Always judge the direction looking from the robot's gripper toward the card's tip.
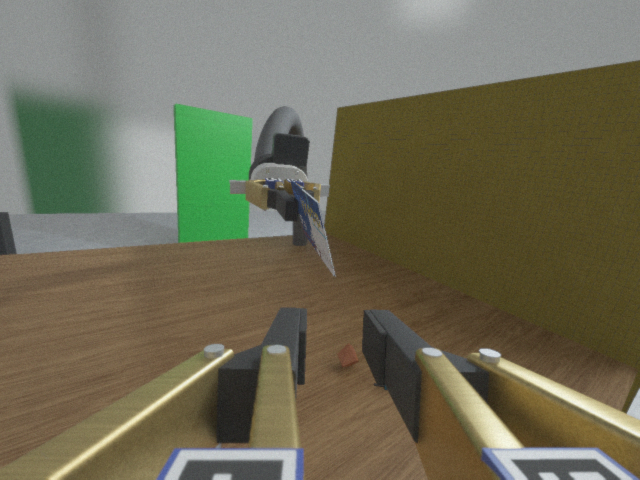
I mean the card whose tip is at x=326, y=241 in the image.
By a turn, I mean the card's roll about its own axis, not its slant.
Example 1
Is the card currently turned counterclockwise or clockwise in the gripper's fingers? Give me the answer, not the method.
Clockwise
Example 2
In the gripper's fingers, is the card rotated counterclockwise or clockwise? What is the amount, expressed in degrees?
Clockwise, 18.3°
